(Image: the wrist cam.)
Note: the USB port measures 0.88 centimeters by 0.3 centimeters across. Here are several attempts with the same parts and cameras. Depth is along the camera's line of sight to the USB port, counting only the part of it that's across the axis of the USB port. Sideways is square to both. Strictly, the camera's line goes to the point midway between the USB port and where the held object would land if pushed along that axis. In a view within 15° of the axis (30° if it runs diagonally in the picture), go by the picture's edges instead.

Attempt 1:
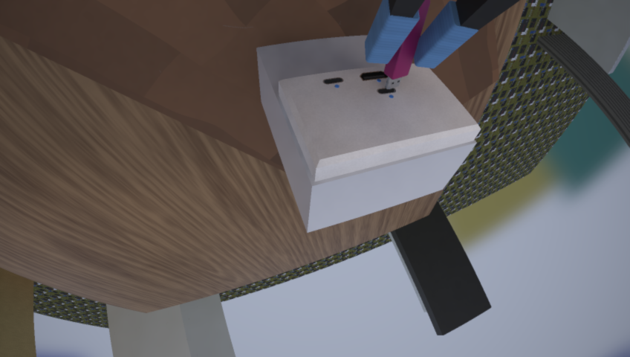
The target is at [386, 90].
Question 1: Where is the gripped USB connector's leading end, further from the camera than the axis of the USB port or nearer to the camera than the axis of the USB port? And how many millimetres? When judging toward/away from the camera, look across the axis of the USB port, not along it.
Further, 2.4 mm
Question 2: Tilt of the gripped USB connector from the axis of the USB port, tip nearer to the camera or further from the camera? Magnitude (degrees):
Nearer, 1.3 deg
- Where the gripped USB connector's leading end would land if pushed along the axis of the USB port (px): [391, 89]

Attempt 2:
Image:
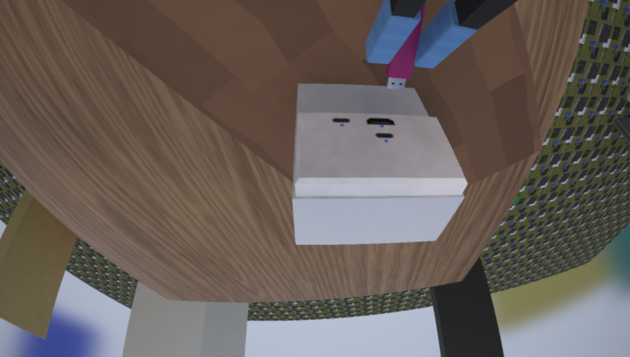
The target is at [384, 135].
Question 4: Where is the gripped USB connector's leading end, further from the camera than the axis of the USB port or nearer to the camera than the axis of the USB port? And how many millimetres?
0.0 mm
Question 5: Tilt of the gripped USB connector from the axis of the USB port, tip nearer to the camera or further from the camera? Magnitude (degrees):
0.0 deg
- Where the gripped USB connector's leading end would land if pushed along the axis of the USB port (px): [384, 135]

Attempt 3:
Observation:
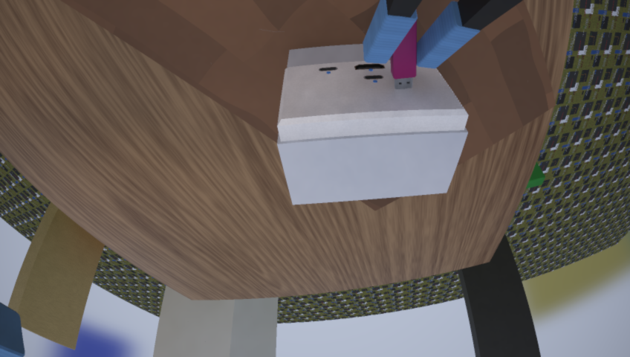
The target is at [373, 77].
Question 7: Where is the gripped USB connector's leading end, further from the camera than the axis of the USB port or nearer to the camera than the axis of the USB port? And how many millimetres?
Nearer, 8.2 mm
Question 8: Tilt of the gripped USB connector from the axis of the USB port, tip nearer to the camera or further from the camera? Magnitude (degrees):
Further, 5.4 deg
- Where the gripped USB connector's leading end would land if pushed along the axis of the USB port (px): [403, 88]

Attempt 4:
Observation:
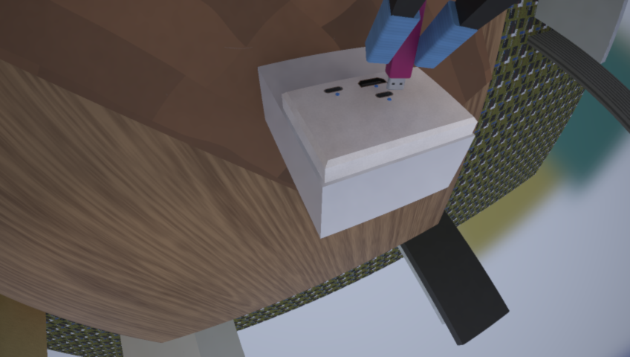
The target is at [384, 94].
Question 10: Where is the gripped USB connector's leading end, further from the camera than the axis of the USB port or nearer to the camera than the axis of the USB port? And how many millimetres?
Nearer, 4.3 mm
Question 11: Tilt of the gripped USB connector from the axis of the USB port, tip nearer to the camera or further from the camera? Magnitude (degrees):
Nearer, 2.9 deg
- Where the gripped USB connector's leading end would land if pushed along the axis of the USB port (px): [392, 101]

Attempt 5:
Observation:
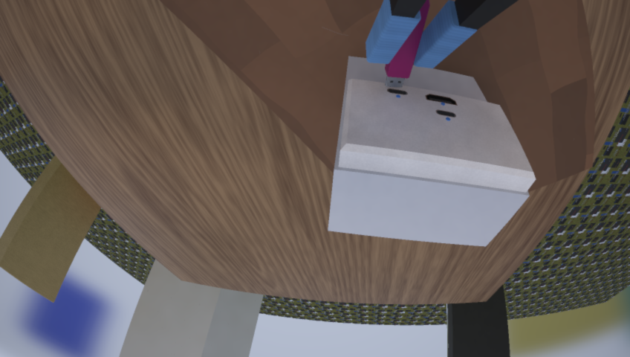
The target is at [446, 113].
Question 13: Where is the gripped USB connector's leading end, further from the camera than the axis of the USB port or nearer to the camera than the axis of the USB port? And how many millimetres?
Further, 5.8 mm
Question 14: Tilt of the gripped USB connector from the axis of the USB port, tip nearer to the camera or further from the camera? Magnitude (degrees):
Further, 8.2 deg
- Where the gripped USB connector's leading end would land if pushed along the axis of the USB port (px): [392, 90]
